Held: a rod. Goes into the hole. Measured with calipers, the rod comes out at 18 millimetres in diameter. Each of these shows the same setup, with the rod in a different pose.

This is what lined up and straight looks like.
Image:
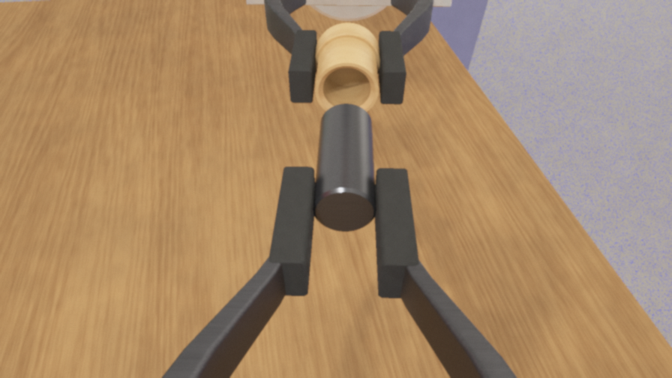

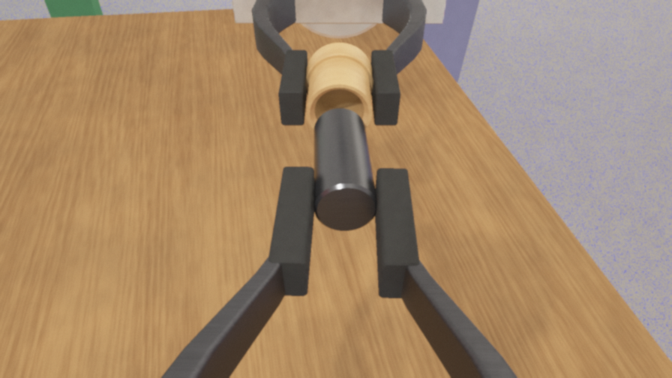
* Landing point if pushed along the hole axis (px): (339, 113)
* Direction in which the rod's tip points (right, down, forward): [-0.04, -0.64, 0.77]

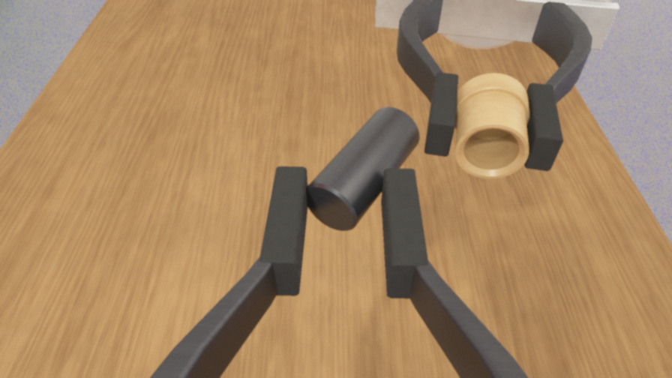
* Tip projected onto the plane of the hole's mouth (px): (397, 121)
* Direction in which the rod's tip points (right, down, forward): [0.53, -0.62, 0.57]
